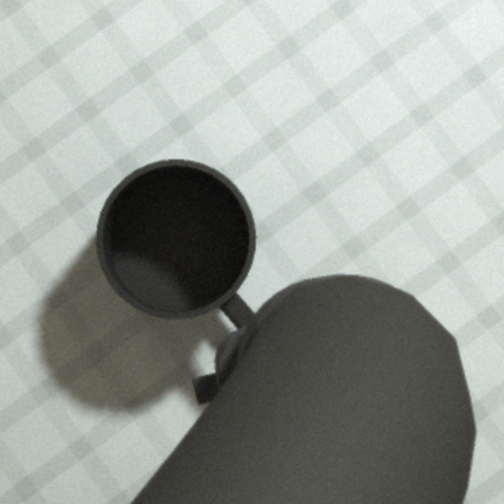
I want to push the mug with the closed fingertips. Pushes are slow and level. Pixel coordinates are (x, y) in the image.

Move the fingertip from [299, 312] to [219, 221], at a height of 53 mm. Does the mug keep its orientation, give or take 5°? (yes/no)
no
